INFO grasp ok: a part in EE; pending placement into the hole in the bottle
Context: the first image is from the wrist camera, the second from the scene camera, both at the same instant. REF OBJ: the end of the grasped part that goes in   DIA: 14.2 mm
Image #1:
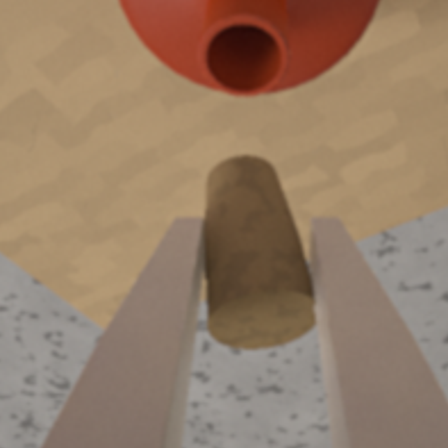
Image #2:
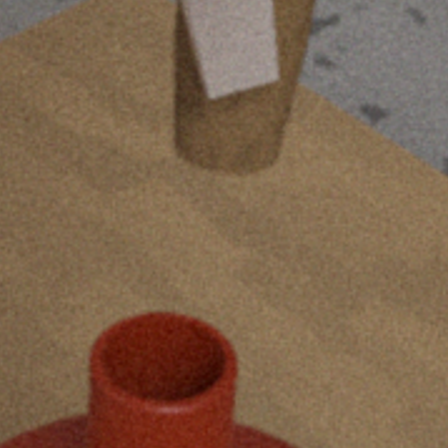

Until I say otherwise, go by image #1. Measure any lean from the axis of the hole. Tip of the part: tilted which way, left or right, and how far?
9° to the left
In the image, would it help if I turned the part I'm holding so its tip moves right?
Yes
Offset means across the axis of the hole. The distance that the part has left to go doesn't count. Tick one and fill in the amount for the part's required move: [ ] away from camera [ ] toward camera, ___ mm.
Toward camera, 6 mm
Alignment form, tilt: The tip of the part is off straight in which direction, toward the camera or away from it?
The tip is off straight by 5° toward the camera.
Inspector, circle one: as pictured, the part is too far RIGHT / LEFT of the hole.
Right
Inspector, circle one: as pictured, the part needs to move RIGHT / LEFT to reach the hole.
Left
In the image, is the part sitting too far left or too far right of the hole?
Right
